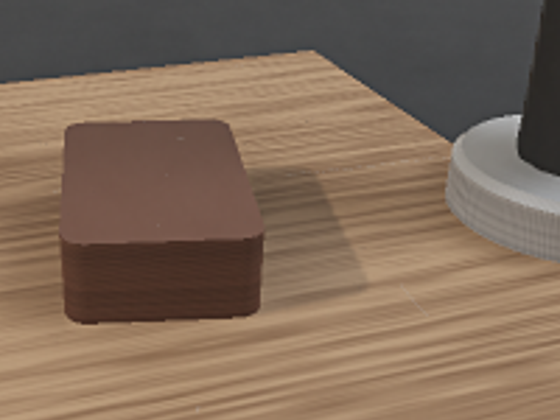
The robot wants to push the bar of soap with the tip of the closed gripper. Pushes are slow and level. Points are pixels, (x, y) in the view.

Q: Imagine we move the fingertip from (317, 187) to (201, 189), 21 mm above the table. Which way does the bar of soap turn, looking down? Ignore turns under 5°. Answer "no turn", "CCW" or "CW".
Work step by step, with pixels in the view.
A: In the view, it goes mostly left.
The center of mass is at (154, 210). Projected to the push's height, it's at (154, 189).
The push's line passes through the center of mass.
Pushing left, through the center of mass, slides it with almost no turn.
Answer: no turn
